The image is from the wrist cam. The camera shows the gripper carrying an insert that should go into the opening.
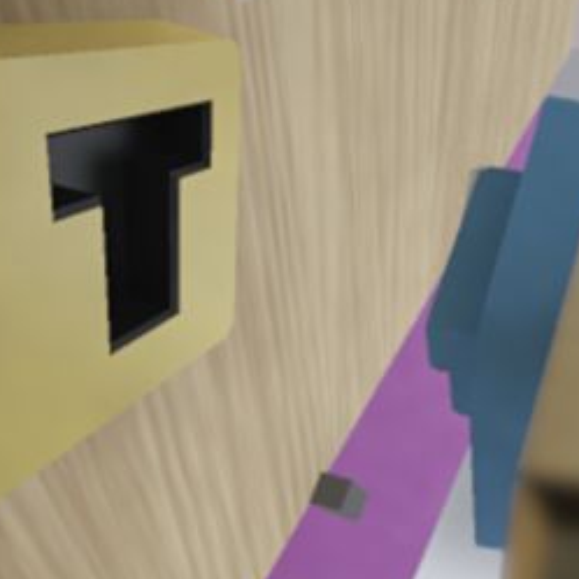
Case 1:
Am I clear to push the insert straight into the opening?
No. Tilt the insert's rear end 5.8° toward the bottom of the picture, pivoting on its leading end. Turn it 25.6° clockwise, as seen from its rear end. Then guide it straight in.
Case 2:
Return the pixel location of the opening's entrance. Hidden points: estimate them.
(144, 230)
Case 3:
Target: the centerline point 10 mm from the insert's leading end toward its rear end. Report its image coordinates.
(524, 326)
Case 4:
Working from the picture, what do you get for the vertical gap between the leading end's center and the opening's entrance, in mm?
47.8
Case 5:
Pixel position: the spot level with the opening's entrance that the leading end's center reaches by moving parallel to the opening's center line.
(144, 230)
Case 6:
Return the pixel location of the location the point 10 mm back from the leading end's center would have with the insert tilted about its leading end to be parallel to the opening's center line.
(522, 332)
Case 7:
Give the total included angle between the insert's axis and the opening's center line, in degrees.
5.9
